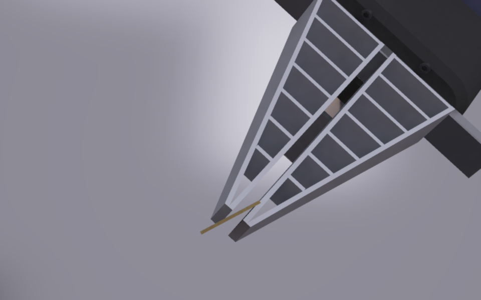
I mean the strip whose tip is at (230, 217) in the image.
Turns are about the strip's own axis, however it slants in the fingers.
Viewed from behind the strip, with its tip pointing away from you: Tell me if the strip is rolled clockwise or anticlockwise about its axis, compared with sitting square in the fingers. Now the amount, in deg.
19° anticlockwise

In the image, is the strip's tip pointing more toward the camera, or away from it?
toward

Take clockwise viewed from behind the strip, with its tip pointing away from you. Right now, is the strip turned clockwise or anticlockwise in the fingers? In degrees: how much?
19° anticlockwise

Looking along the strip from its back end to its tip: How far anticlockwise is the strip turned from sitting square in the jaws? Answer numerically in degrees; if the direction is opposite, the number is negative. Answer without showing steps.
19

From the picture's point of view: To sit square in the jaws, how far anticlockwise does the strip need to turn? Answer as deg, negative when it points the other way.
19
